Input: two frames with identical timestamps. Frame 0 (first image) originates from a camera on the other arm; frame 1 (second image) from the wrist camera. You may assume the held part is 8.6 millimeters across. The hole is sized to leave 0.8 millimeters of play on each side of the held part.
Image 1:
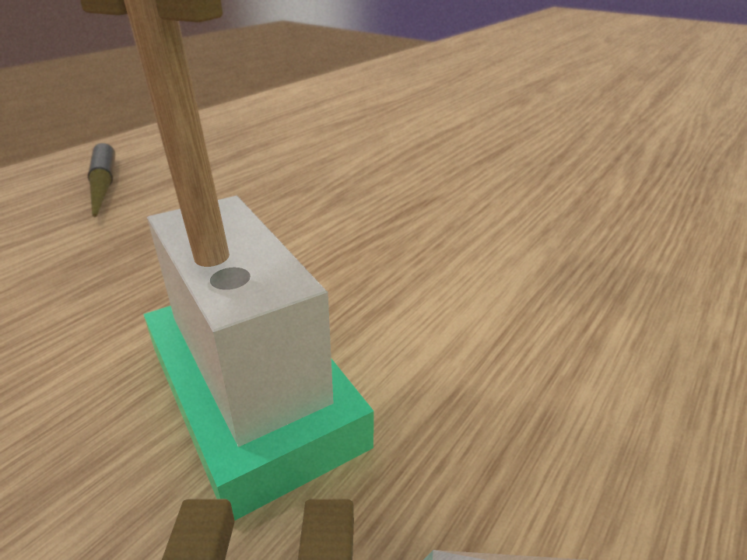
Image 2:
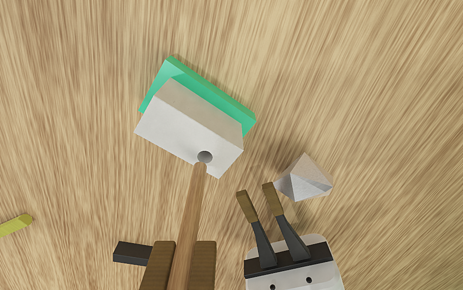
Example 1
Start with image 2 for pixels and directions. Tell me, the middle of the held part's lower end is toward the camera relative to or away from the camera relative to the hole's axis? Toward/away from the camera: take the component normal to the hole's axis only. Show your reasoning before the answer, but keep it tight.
Image 2: leading end at [200, 166], hole at [204, 157]
Image 1: leading end at [211, 256], hole at [230, 278]
Let g be the gap along the axis, d the offset away from image 2's camera, and s the offset to the right in image 2
s ≈ -1.8 mm
In image 2 it looks 6.7 mm out along the axis: 0.56 g + 0.83 d + 0.01 s = 6.7
In image 1 it looks 6.0 mm out along the axis: 0.83 g - 0.33 d - 0.44 s = 6.0
Solving: g = 7.5 mm, d = 3.0 mm
Answer: Away
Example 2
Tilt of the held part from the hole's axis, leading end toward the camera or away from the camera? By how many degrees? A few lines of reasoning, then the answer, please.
Leading end at [200, 166]
50 mm back along its center line: [187, 236]
If it were straight, that would be at [187, 232]
The difference has a component of 3.7 px away from the camera
At about 1.44 px/mm, that's 3.7 / 1.44 = 2.6 mm
Its rear end leans asin(2.6 / 50) = 3° that way, so its leading end points toward the camera
Answer: Toward, 3 deg
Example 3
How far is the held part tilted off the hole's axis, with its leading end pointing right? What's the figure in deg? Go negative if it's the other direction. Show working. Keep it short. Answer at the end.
Leading end at [200, 166]
50 mm back along its center line: [187, 236]
If it were straight, that would be at [187, 232]
The difference has a component of 1.3 px right
At about 2.22 px/mm, that's 1.3 / 2.22 = 0.6 mm
Its rear end leans asin(0.6 / 50) = 1° that way, so its leading end points left
Answer: -1
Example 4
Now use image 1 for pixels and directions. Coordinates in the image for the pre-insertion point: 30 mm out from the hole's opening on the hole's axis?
[210, 168]
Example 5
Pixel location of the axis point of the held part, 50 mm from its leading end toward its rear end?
[159, 40]
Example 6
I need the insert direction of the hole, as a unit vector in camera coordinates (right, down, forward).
[-0.01, 0.82, 0.57]
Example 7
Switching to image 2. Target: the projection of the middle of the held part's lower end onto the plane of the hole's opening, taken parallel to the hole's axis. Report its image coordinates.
[201, 160]
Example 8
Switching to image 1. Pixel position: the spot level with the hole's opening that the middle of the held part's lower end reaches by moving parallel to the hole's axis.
[216, 281]
